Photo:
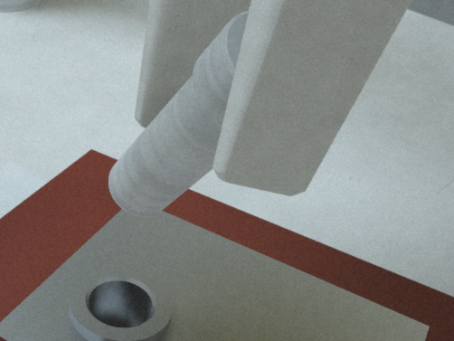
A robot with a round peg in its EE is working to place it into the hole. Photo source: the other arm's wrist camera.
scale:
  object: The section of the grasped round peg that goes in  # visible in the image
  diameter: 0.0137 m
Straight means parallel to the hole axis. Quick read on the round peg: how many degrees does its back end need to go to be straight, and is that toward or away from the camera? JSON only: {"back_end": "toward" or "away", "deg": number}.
{"back_end": "away", "deg": 30}

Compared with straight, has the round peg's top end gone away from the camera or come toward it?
Toward

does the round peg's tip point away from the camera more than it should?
yes

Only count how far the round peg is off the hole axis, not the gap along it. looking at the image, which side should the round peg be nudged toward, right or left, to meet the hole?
left

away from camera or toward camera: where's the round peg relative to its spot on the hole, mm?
away from camera, 0.6 mm

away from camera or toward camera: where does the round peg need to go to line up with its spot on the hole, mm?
toward camera, 0.6 mm

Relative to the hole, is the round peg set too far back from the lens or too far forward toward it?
Too far back from the lens, 0.6 mm.

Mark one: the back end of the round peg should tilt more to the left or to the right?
left
